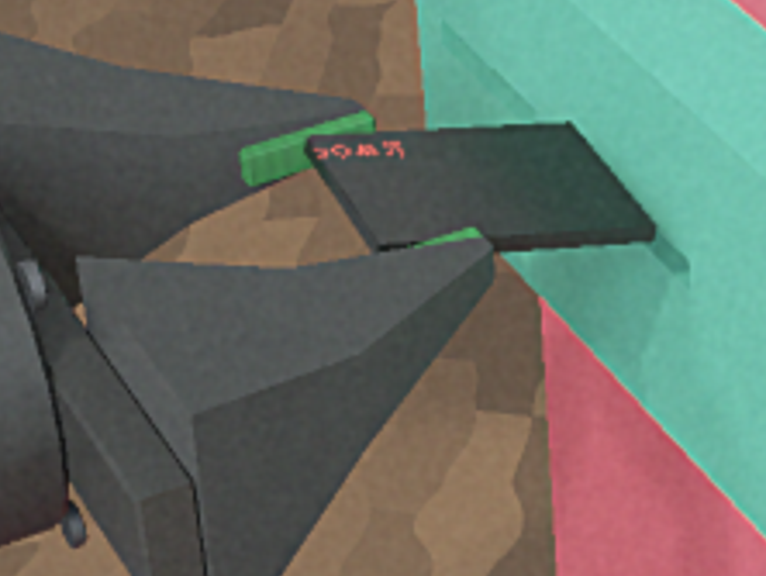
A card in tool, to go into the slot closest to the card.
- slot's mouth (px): (632, 219)
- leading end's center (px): (612, 180)
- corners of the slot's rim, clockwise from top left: (578, 152), (689, 260), (690, 290), (579, 180)
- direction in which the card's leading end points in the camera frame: [0.91, -0.06, 0.41]
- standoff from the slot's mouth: 2.5 mm
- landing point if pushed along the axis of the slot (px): (633, 173)
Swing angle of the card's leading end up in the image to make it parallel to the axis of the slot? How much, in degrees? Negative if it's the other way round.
+13
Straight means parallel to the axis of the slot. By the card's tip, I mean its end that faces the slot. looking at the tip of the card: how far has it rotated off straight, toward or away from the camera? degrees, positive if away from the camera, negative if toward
+3°
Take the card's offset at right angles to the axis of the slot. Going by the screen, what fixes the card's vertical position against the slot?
Bring it lower
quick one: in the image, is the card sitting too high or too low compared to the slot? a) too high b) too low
a
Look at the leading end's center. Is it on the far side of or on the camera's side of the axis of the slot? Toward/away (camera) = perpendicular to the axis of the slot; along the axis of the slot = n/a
camera's side
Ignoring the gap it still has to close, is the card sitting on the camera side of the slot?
Yes
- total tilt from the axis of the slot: 13 deg
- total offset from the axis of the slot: 6.5 mm
